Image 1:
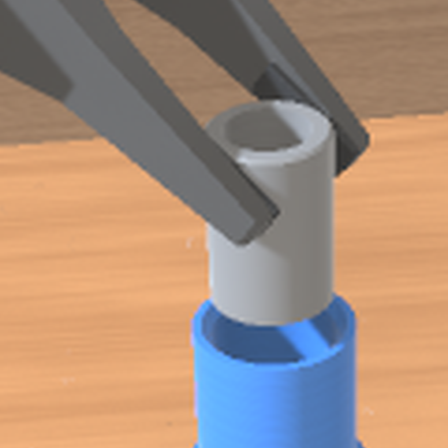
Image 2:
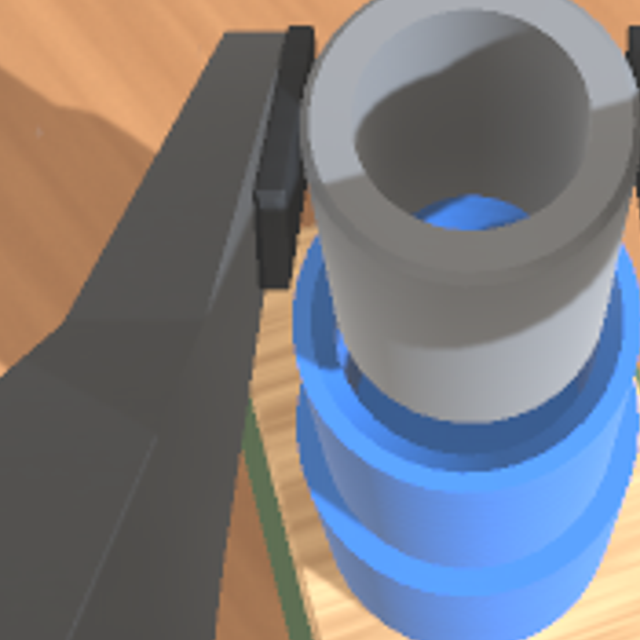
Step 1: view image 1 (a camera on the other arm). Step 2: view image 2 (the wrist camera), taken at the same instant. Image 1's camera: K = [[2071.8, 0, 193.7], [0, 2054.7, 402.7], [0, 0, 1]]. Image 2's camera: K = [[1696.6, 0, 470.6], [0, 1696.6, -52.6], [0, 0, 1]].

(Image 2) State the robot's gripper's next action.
It's lined up and straight, so guide it straight in.
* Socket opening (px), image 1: [274, 323]
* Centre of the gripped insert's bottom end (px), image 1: [272, 291]
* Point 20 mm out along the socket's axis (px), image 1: [270, 202]
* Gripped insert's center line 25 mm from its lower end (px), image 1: [267, 135]
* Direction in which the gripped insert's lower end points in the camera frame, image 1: [0.05, 0.81, 0.59]
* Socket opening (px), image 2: [467, 313]
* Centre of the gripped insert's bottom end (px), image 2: [470, 285]
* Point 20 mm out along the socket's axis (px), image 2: [466, 200]
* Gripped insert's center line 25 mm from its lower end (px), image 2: [471, 123]
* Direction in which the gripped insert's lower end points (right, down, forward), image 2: [0.00, 0.50, 0.86]
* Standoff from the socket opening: 5.5 mm
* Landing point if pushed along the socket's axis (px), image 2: [470, 312]
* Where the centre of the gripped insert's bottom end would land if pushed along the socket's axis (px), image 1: [273, 323]
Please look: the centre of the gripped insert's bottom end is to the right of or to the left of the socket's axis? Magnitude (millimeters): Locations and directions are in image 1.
Left, 0.1 mm
